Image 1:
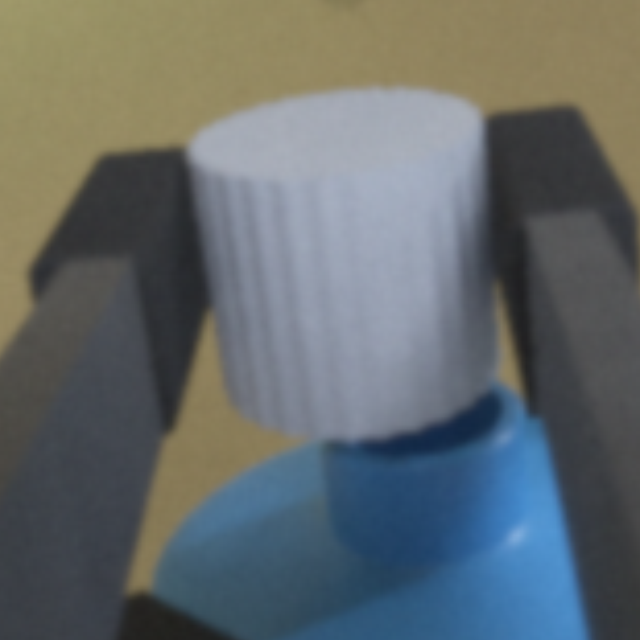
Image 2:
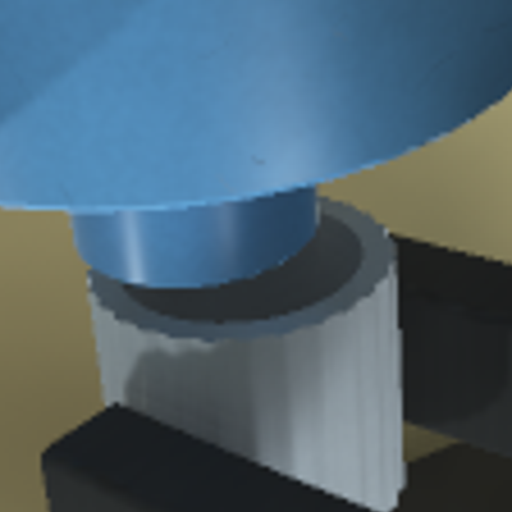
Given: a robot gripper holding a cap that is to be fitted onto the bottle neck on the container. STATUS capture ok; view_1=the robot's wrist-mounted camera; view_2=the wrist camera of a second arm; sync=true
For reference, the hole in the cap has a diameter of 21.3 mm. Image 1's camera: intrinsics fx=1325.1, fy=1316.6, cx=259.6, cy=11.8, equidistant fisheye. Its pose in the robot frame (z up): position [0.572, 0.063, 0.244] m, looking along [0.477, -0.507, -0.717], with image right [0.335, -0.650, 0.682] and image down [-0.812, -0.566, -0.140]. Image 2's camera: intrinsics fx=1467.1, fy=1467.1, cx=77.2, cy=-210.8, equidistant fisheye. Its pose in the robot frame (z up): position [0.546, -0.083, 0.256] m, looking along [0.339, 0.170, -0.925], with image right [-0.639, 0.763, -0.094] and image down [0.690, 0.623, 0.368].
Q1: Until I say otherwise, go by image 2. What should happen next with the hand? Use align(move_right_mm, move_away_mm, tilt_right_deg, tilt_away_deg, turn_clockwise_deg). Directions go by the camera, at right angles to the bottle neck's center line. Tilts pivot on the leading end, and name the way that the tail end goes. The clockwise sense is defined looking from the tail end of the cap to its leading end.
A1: align(-3.4, -3.7, 0, 0, 0)

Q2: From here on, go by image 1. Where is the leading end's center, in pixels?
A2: [362, 370]

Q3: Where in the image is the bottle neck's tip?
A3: [419, 413]

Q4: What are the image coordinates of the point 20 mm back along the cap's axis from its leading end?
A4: [339, 179]

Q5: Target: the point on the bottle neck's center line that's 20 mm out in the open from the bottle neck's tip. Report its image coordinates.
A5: [400, 228]

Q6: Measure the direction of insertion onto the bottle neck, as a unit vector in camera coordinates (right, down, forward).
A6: [0.13, 0.97, 0.19]

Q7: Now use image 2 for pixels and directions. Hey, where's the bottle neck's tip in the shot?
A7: [196, 229]

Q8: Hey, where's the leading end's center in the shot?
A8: [240, 259]

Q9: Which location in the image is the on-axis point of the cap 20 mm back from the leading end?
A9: [257, 442]

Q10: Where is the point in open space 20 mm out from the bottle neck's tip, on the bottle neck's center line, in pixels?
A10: [217, 422]

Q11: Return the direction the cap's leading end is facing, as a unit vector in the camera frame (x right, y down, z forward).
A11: [-0.12, -0.98, -0.17]

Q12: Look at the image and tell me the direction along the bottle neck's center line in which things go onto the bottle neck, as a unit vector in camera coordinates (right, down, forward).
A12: [-0.12, -0.98, -0.17]

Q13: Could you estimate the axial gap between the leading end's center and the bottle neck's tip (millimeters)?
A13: 5.4 mm

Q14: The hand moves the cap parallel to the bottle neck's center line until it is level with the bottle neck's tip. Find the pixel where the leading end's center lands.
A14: [235, 205]

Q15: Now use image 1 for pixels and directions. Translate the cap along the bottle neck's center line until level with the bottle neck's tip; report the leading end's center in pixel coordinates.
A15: [368, 418]
